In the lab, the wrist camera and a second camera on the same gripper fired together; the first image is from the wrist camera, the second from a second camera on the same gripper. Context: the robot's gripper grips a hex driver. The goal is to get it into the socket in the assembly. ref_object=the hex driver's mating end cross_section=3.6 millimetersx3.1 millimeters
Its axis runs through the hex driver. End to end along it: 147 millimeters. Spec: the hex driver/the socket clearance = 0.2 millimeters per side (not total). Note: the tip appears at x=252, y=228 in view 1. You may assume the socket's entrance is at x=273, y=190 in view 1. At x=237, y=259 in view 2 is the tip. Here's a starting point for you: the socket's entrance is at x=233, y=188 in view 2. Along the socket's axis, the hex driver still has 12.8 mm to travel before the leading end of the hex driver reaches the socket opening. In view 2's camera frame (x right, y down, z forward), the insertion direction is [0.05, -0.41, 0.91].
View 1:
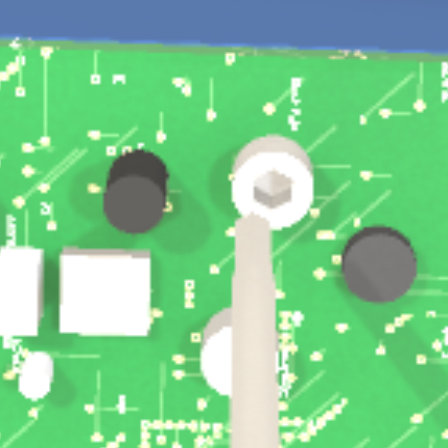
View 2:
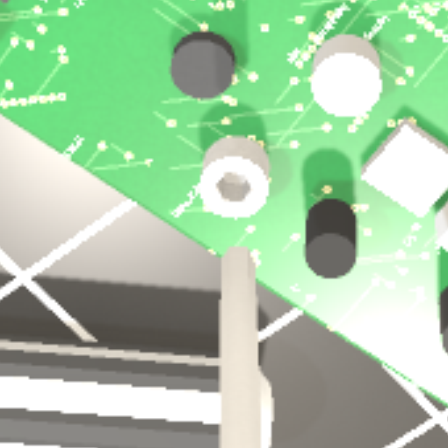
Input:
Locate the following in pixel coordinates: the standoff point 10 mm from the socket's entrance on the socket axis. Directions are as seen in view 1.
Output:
x=273, y=225
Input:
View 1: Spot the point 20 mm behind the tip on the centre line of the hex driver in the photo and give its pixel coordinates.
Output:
x=254, y=339
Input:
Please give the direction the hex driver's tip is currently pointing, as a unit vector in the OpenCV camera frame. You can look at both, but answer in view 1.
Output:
[-0.01, -0.37, 0.93]
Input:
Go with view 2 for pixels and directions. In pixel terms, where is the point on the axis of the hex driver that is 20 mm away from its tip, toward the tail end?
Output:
x=239, y=346
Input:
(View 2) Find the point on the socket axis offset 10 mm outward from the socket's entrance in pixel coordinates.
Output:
x=228, y=232
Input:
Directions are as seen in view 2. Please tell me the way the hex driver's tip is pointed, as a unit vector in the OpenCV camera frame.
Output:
[-0.01, -0.31, 0.95]
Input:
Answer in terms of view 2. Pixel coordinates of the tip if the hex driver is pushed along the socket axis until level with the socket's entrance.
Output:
x=244, y=201
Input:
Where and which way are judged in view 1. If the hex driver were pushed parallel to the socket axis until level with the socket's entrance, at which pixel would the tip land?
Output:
x=253, y=183
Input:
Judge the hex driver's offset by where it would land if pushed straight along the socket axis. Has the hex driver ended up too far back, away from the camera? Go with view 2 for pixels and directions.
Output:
Yes
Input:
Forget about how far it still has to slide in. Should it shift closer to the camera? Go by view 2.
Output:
Yes
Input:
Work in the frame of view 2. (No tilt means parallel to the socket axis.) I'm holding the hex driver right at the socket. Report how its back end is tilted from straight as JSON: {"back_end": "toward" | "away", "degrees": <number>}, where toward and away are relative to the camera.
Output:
{"back_end": "toward", "degrees": 6}
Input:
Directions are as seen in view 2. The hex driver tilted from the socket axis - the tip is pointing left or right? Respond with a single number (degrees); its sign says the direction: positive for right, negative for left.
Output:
-3
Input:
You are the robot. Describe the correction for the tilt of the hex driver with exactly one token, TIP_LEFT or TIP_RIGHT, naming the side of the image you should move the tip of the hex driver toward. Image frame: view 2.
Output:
TIP_RIGHT
